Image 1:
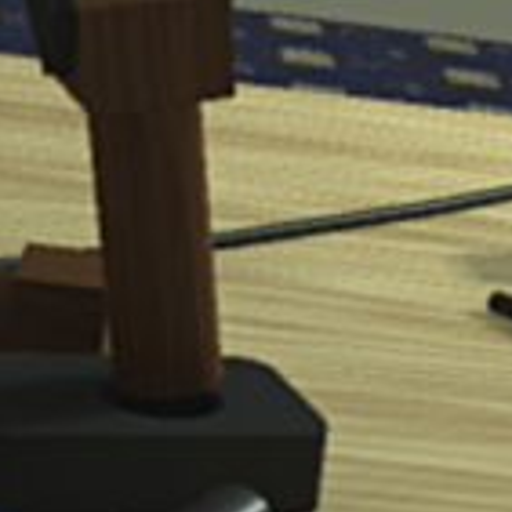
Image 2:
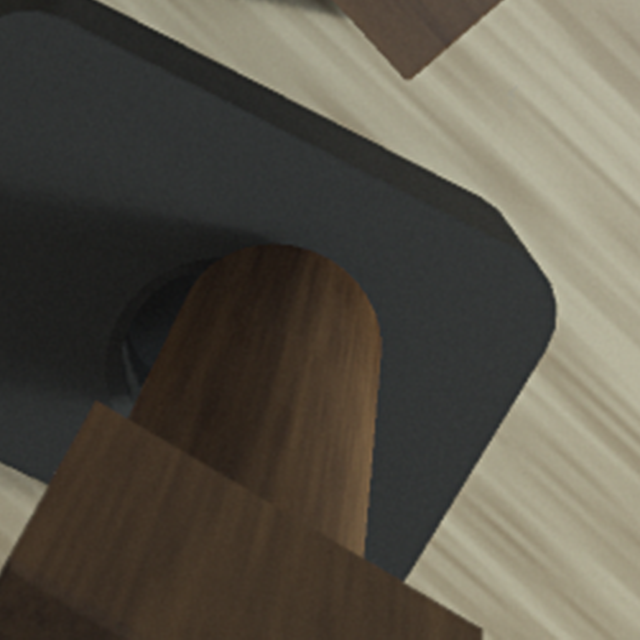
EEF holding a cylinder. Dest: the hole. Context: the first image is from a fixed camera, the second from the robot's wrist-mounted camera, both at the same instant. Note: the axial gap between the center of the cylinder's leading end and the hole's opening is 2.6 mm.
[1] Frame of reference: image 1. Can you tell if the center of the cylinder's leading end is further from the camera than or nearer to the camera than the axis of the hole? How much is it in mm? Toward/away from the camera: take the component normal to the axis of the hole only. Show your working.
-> Image 1: leading end at (168, 376), hole at (159, 397)
Image 2: leading end at (278, 342), hole at (222, 368)
Let g be the gap along the axis, d the offset away from image 1's camera, and s the offset to the right in image 1
s ≈ 1.4 mm
In image 1 it looks 5.0 mm out along the axis: 0.95 g + 0.32 d = 5.0
In image 2 it looks 7.2 mm across the axis (right is positive): 0.79 d + 0.61 s = 7.2
Solving: g = 2.6 mm, d = 8.0 mm
So: 8.0 mm further

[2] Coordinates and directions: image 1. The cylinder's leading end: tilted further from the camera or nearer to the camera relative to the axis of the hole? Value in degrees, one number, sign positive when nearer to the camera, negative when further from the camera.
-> -6

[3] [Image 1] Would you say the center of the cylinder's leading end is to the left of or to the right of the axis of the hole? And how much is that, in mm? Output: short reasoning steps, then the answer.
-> Leading end at (168, 376), hole at (159, 397)
Gap along the axis ≈ 2.6 mm
Pushed straight in, it lands at (167, 386)
Its miss has a component of 6.2 px to the right
Scale that way ≈ 4.41 px/mm
Offset = 6.2 / 4.41 = 1.4 mm
So: 1.4 mm right

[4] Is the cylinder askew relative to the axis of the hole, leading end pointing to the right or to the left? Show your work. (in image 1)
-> Leading end at (168, 376)
50 mm back along its center line: (149, 169)
If it were straight, that would be at (188, 164)
The difference has a component of 38.0 px to the left
At about 4.56 px/mm, that's 38.0 / 4.56 = 8.3 mm
Its rear end leans asin(8.3 / 50) = 10° that way, so its leading end points to the right
So: right
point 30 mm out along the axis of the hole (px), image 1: (171, 271)
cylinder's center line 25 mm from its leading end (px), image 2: (254, 430)
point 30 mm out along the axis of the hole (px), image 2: (236, 494)
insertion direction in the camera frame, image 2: [-0.02, -0.19, 0.98]
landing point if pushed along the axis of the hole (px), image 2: (276, 333)

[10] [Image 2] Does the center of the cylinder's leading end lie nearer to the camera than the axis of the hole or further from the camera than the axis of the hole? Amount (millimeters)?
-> 3.5 mm nearer

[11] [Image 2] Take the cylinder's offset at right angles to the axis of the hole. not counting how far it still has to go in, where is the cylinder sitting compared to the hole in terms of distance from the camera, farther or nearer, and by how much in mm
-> nearer, 3.5 mm

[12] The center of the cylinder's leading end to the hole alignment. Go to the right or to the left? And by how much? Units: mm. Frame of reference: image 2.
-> 7.4 mm left
